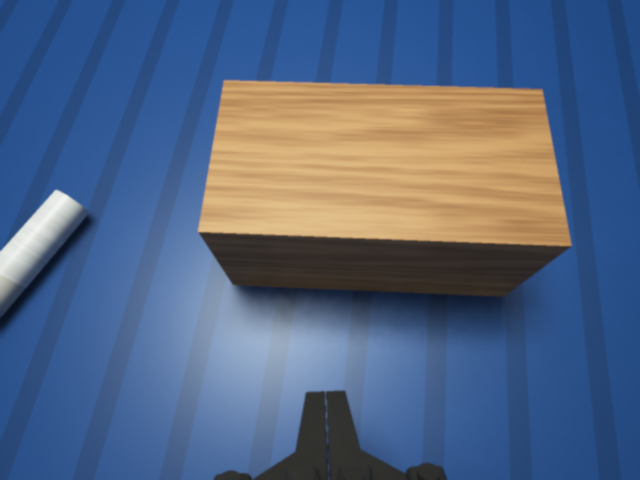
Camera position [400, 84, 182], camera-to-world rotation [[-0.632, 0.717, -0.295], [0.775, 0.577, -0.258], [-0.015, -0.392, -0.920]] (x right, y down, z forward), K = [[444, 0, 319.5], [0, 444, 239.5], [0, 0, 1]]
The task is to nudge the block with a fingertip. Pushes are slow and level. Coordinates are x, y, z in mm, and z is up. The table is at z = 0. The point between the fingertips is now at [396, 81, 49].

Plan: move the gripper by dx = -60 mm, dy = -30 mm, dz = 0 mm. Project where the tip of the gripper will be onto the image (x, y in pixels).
[369, 202]

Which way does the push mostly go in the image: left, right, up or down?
up

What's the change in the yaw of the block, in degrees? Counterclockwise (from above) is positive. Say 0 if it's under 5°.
0

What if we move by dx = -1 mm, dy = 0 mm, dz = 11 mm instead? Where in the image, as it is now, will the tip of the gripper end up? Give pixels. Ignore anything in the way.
[329, 406]

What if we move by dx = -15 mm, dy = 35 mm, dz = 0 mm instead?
[464, 454]

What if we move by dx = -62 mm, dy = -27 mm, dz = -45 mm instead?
[367, 252]
